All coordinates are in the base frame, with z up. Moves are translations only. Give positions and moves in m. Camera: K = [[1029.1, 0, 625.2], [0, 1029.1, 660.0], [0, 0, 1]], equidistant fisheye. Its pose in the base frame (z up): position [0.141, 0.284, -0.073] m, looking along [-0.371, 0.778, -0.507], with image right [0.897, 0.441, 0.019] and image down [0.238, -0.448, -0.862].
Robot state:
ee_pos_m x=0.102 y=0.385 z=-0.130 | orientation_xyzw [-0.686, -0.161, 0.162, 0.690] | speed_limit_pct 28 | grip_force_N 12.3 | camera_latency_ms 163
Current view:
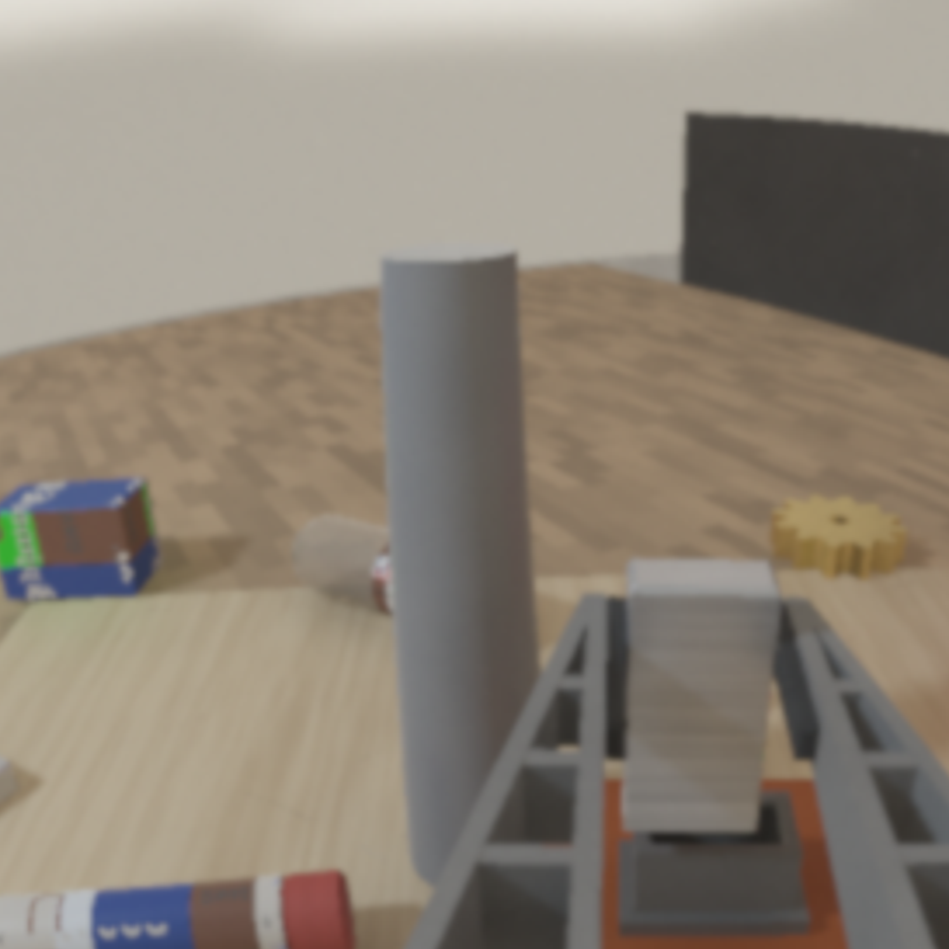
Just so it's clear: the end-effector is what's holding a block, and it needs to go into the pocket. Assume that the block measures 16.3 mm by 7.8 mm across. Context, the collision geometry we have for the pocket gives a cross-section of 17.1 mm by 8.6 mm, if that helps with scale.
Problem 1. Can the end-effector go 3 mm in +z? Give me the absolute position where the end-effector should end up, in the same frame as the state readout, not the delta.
x=0.102 y=0.385 z=-0.127
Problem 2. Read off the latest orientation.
[-0.686, -0.161, 0.162, 0.690]
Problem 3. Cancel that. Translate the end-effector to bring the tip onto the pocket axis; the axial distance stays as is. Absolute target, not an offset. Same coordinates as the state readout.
x=0.104 y=0.391 z=-0.130
